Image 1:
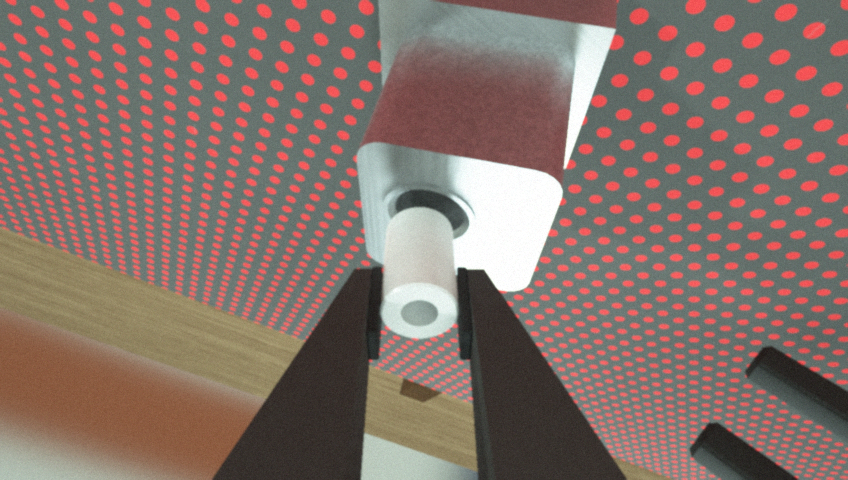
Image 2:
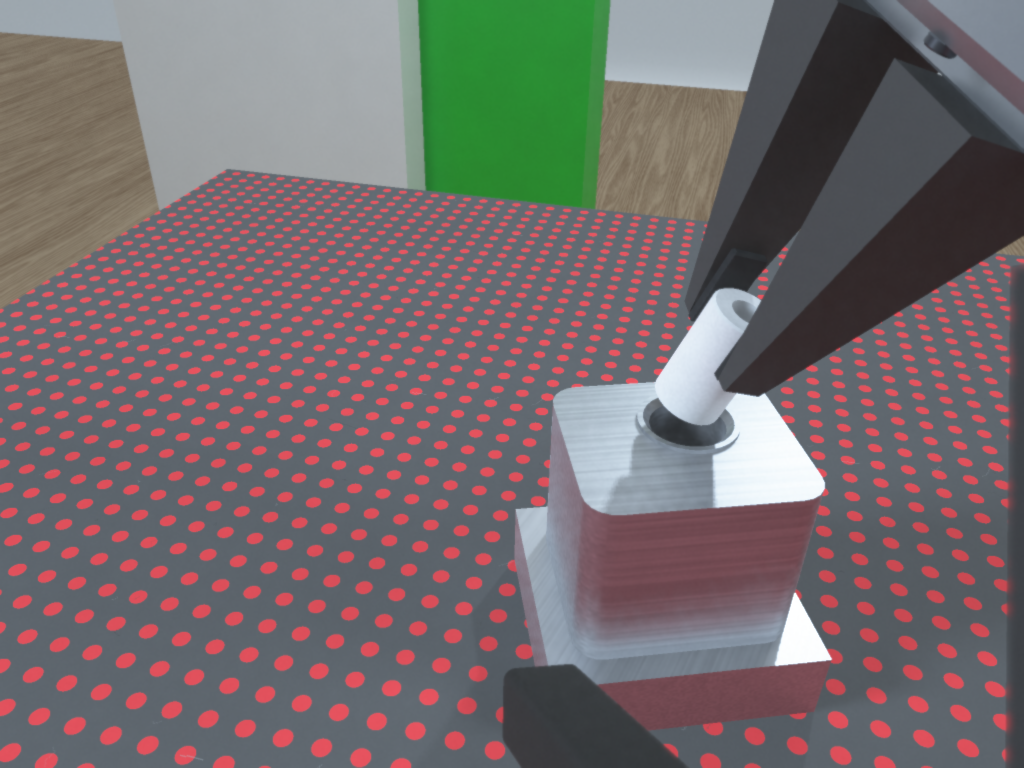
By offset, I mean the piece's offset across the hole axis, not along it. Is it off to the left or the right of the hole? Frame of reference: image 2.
left

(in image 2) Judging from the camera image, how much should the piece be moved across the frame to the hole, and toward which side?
1.0 mm toward the right

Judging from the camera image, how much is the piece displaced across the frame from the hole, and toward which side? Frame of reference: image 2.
1.0 mm toward the left

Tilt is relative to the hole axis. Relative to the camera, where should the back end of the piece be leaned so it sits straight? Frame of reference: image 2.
Away from the camera

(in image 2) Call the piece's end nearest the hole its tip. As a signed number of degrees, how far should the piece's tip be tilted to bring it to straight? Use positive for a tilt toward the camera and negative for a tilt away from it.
+4°

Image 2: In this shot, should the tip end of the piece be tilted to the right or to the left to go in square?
It should be tilted to the right.

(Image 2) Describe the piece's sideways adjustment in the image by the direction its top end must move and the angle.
Left, 21°

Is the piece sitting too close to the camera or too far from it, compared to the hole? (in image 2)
Too far

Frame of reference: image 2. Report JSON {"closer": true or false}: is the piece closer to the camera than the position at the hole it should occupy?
{"closer": false}
